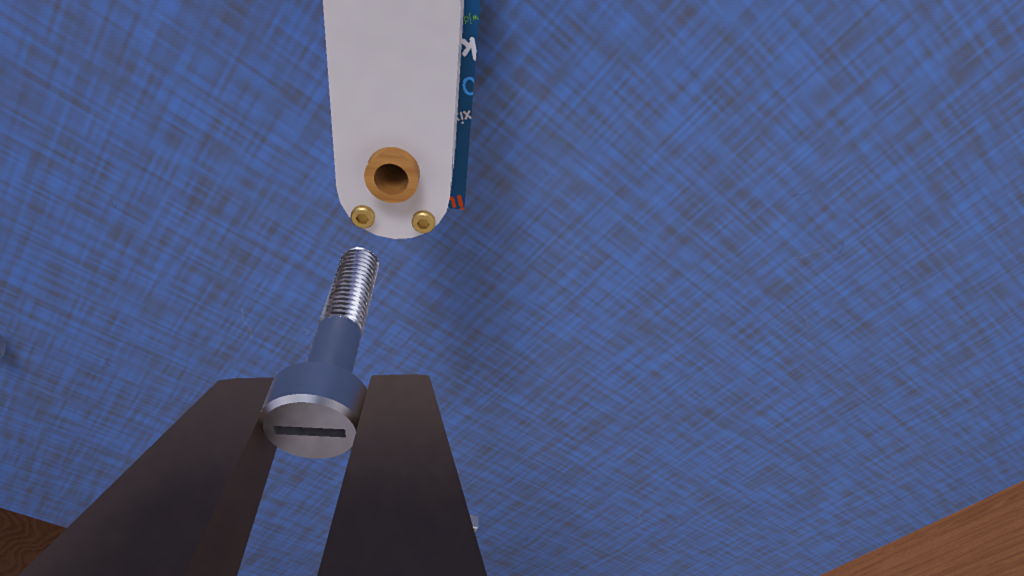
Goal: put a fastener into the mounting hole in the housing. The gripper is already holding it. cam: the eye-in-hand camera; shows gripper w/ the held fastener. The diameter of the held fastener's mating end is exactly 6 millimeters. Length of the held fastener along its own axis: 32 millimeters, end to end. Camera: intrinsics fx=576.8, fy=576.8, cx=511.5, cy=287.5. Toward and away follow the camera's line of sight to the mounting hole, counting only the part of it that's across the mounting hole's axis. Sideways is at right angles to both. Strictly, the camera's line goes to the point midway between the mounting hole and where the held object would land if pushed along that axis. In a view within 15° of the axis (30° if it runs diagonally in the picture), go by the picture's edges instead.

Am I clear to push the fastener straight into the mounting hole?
No. Swing the fastener's rear end 2° toward the viewer, pivoting on its leading end. Move the fastener 0.8 mm to the right and 2.8 mm away from the viewer. Then guide it straight in.
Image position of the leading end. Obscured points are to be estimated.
[360, 261]
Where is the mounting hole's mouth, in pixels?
[391, 179]
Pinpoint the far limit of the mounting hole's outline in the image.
[386, 193]
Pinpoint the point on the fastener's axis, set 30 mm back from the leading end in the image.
[314, 415]
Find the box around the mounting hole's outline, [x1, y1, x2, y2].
[373, 163, 408, 194]
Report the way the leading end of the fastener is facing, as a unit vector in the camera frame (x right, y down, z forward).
[-0.03, -0.63, 0.78]
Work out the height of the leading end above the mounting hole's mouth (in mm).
34.6 mm
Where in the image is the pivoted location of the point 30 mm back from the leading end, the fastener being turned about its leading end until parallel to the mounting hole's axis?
[313, 409]
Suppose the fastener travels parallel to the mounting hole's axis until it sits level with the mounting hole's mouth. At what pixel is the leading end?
[390, 166]
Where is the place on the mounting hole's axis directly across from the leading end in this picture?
[361, 277]
